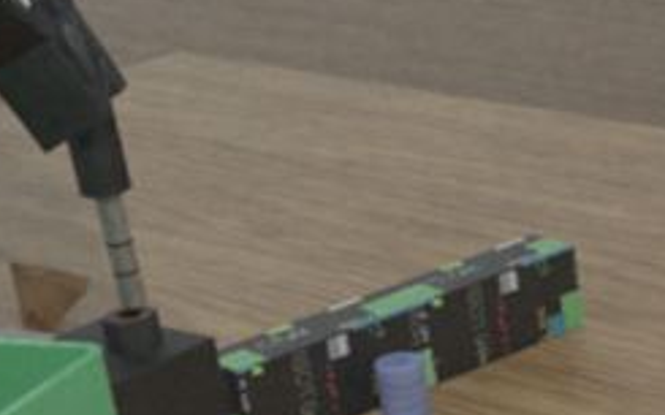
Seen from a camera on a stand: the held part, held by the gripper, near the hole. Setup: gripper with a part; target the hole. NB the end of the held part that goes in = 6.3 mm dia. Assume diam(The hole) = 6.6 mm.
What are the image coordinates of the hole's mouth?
(129, 314)
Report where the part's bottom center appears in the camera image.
(135, 306)
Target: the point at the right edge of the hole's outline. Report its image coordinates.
(142, 312)
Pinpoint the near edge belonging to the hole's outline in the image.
(129, 318)
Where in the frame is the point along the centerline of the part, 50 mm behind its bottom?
(85, 107)
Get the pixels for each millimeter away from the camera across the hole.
1.3
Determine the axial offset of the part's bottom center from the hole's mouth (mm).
2.5 mm
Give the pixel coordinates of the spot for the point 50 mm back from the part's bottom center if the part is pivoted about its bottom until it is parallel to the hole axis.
(91, 104)
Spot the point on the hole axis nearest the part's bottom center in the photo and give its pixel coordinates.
(126, 304)
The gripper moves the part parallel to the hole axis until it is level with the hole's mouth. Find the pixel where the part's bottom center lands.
(137, 316)
